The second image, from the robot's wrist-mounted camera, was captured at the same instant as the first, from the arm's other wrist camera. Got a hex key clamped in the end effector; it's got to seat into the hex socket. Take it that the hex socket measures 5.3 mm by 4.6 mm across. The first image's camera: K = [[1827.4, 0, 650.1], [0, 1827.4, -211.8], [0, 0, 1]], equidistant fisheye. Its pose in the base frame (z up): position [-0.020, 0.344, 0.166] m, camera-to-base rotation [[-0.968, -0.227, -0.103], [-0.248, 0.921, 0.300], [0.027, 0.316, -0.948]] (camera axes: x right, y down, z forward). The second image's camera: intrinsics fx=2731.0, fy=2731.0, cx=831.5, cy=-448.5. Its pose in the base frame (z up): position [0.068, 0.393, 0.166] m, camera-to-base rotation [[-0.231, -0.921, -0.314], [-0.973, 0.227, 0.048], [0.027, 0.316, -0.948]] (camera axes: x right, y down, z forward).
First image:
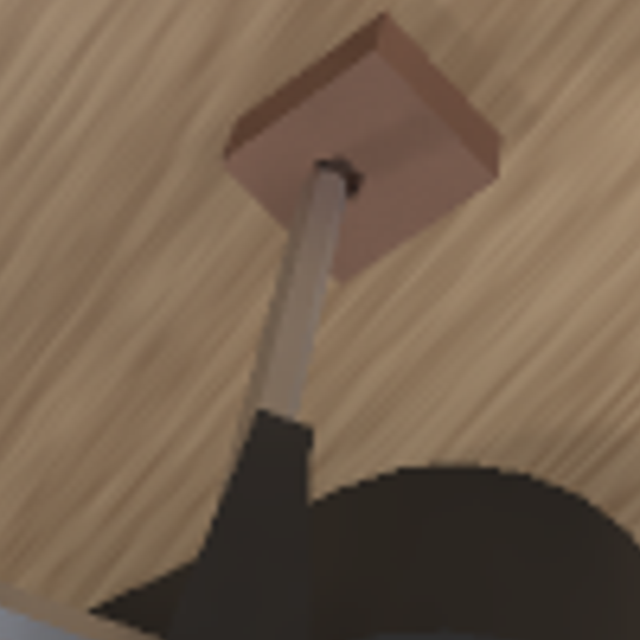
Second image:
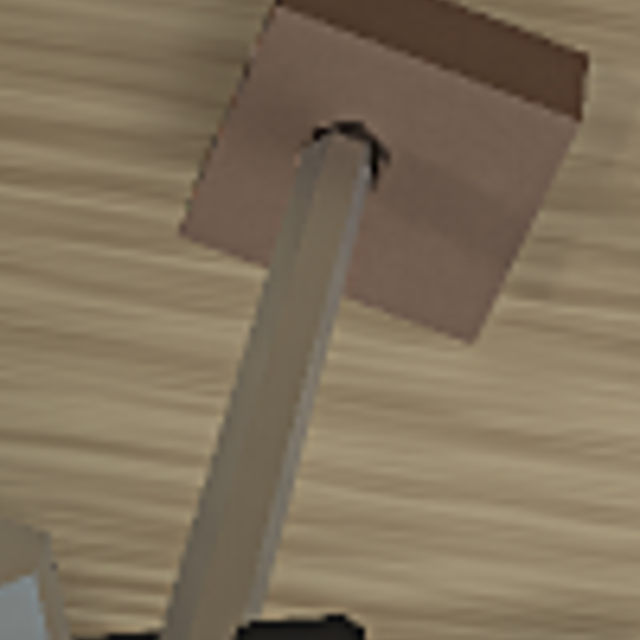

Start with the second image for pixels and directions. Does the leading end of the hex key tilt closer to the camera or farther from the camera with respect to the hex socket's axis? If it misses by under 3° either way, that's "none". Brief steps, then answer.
If it were straight, the hex key would be seen about 32° from end-on
It's seen about 32° from end-on
Its tail end leans 32 - 32 = 0°
So: none
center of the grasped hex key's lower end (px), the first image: [326, 186]
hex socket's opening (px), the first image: [336, 182]
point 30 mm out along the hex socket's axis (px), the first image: [293, 358]
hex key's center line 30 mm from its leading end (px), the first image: [281, 365]
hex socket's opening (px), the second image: [343, 160]
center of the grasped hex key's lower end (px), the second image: [338, 159]
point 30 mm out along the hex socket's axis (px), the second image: [265, 449]
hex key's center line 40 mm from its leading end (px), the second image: [223, 576]
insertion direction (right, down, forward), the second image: [-0.03, -0.32, 0.95]
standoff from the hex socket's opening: 1.4 mm
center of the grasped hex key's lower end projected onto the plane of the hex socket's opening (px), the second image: [341, 148]
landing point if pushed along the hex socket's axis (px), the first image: [327, 179]

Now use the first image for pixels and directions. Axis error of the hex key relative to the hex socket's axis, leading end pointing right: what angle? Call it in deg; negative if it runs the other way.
0
